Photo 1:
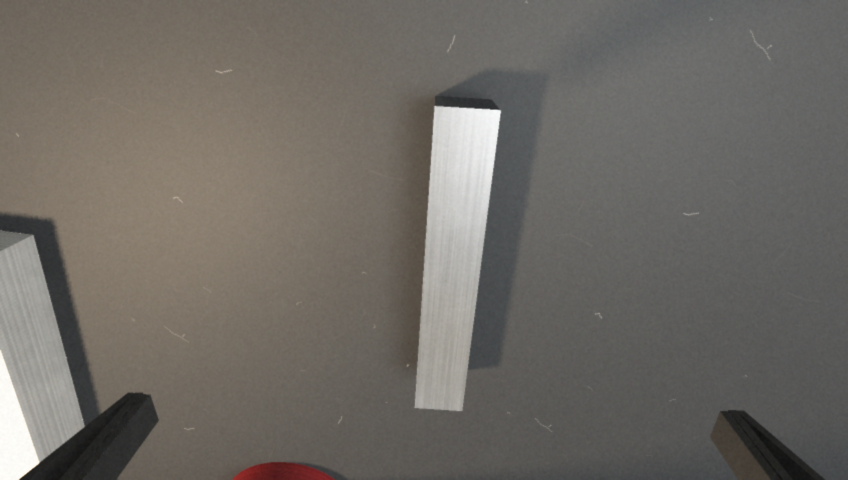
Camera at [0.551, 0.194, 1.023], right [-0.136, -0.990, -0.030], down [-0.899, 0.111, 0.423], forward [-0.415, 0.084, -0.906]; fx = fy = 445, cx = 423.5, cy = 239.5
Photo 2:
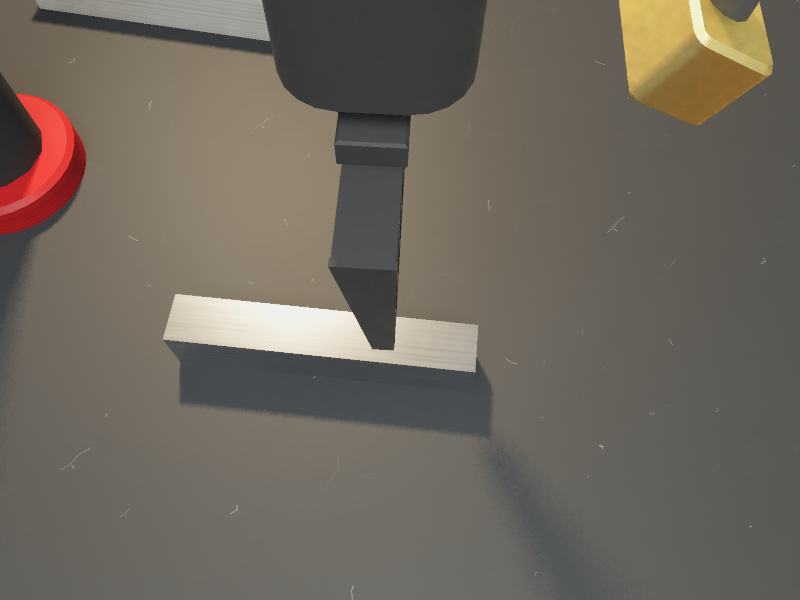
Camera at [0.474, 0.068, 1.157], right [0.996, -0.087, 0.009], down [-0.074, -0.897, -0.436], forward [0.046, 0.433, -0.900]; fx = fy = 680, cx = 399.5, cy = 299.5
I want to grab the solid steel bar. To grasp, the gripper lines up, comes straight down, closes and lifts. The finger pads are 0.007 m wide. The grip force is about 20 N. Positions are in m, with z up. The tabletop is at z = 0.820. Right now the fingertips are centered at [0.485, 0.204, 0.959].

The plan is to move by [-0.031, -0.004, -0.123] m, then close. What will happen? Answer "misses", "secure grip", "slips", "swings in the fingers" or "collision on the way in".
secure grip

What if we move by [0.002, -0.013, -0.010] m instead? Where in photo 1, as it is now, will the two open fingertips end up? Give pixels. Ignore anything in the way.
[238, 357] and [755, 371]

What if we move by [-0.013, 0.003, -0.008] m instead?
[186, 421] and [670, 436]
